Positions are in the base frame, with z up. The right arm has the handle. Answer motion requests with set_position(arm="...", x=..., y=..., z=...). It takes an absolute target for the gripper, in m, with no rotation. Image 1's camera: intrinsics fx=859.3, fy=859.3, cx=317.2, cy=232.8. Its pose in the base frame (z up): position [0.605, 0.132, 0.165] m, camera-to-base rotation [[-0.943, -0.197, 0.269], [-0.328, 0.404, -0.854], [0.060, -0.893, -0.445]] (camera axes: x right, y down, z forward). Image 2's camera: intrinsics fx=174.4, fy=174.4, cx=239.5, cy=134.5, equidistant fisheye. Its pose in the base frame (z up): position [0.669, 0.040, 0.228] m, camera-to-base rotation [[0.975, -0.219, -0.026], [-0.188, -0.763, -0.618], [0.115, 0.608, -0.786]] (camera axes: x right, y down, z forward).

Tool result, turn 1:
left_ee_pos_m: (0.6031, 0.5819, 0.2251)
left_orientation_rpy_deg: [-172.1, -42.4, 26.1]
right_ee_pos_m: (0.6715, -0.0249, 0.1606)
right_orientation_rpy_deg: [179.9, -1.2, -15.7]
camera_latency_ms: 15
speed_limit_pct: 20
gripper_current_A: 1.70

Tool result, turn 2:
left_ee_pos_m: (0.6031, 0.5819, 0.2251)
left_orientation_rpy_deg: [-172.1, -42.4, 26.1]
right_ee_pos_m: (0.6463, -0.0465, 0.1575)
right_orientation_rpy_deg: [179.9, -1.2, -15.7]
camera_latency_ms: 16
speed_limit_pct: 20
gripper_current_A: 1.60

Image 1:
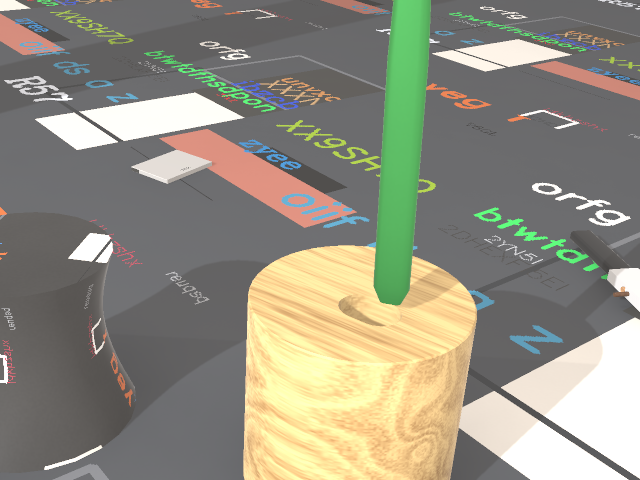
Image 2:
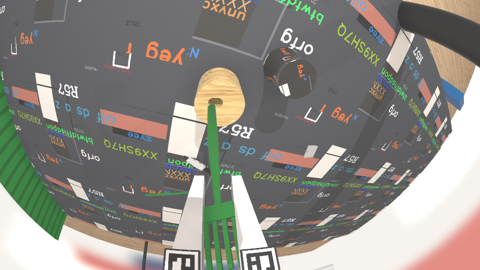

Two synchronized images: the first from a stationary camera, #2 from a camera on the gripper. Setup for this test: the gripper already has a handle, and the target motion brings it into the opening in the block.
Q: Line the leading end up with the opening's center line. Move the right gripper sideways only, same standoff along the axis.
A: set_position(arm="right", x=0.6510, y=-0.0462, z=0.1575)
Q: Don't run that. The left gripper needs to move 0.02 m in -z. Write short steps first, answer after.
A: Now at (0.6031, 0.5819, 0.2251)
Move by (0.0000, 0.0000, -0.0200)
x: 0.6031 + 0.0000 = 0.6031
y: 0.5819 + 0.0000 = 0.5819
z: 0.2251 - 0.0200 = 0.2051
=> set_position(arm="left", x=0.6031, y=0.5819, z=0.2051)
